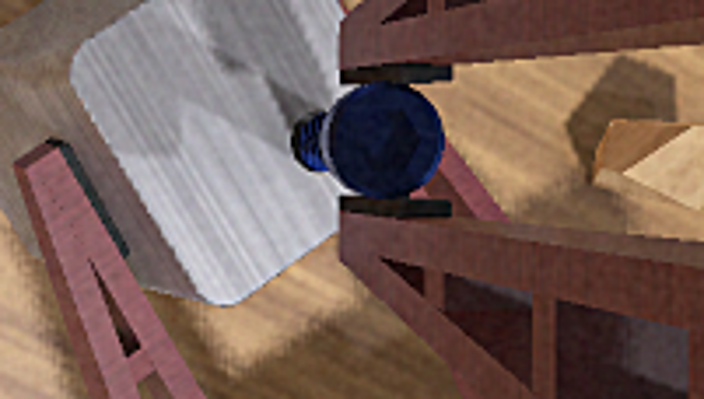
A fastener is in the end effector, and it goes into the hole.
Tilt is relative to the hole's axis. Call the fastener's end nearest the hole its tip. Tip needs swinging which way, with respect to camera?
Toward the camera.
